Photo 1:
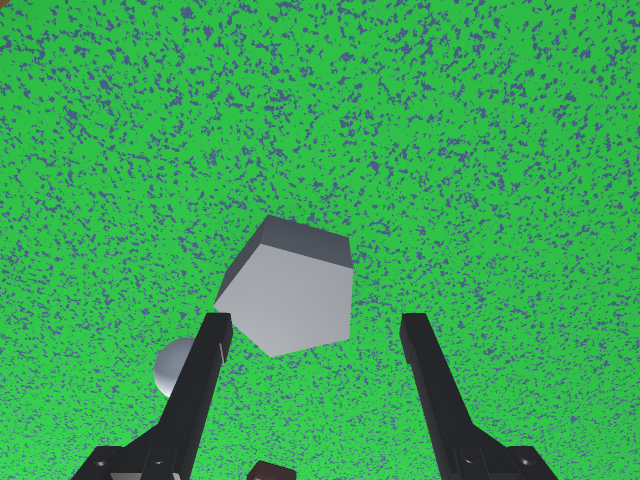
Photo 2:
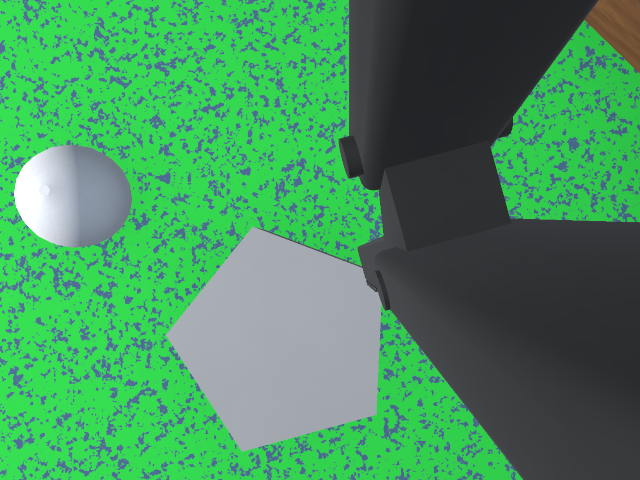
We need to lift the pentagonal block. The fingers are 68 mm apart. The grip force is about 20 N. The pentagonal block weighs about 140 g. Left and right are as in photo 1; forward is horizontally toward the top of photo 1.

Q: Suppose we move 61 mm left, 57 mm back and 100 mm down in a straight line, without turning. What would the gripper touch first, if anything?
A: The pentagonal block
